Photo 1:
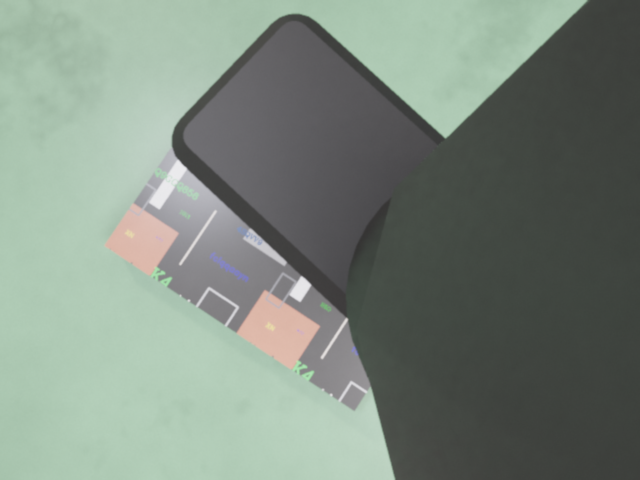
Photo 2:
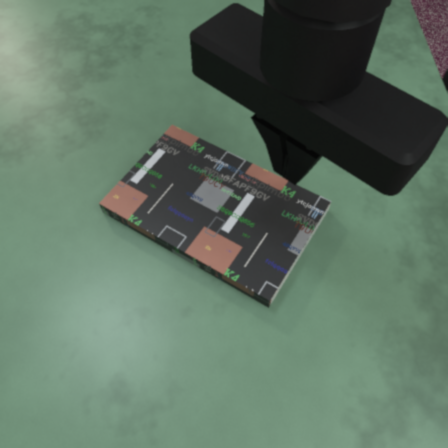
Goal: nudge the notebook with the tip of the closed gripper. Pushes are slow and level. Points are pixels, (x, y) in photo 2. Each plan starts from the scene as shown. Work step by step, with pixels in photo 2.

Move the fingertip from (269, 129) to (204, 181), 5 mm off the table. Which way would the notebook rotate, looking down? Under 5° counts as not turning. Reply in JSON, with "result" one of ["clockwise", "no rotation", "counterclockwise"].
Center of mass: (215, 207)
Looking along the push, its line passes 24 mm right of the center of mass.
Pushing on the right turns it counterclockwise.
Answer: {"result": "counterclockwise"}

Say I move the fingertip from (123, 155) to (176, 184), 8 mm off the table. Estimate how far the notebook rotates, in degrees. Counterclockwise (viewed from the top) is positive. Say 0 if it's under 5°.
Center of mass: (215, 207)
The line of the push goes through the center of mass.
That leaves almost no lever to turn it.
Answer: 0
